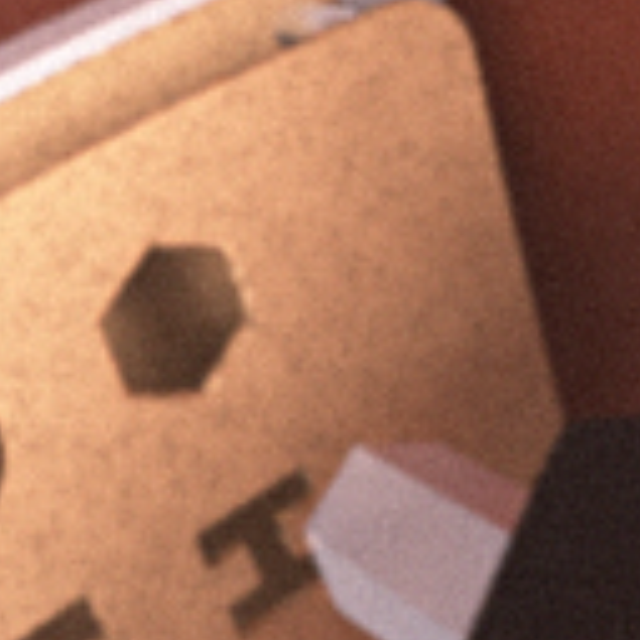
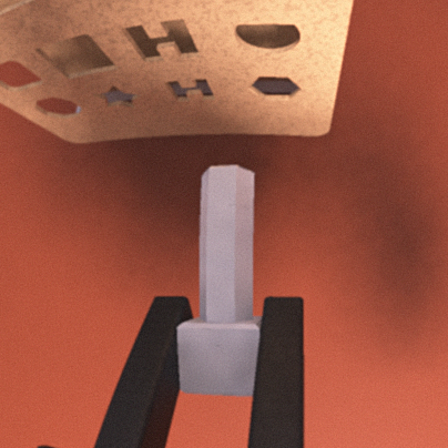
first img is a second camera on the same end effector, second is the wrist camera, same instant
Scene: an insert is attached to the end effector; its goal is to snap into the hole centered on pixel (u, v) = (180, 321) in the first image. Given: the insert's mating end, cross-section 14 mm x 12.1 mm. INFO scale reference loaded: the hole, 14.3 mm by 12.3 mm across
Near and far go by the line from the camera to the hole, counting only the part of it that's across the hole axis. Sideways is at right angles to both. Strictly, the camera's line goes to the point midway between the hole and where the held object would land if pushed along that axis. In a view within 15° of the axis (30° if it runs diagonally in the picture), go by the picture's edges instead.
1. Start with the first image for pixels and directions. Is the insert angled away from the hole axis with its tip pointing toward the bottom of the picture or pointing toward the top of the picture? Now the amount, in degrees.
Down, 2 degrees
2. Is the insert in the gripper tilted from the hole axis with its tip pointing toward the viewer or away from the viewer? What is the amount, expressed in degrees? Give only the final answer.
Away, 3 degrees
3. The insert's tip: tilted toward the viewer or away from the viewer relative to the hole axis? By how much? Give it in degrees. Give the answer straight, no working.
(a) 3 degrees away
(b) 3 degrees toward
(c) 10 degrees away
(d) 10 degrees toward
a
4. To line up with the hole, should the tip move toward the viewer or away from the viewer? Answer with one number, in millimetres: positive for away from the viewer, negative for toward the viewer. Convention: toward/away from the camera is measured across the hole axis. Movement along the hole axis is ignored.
-10
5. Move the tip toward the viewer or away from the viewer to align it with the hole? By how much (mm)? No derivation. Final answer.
Toward, 10 mm
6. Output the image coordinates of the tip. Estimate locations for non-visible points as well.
[383, 522]
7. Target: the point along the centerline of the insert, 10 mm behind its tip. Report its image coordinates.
[455, 568]
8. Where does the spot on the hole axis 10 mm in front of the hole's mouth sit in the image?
[231, 356]
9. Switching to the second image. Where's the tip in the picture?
[227, 172]
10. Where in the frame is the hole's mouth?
[275, 89]
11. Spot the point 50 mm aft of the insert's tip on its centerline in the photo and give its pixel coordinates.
[227, 364]
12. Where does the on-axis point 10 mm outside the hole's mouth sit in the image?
[272, 120]
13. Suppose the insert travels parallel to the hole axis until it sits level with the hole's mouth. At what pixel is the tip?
[237, 92]
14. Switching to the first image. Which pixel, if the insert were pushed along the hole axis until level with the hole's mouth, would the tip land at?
[239, 418]
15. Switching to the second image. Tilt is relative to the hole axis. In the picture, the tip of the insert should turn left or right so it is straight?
right
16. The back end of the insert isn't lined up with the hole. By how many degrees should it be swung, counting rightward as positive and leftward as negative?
-3°
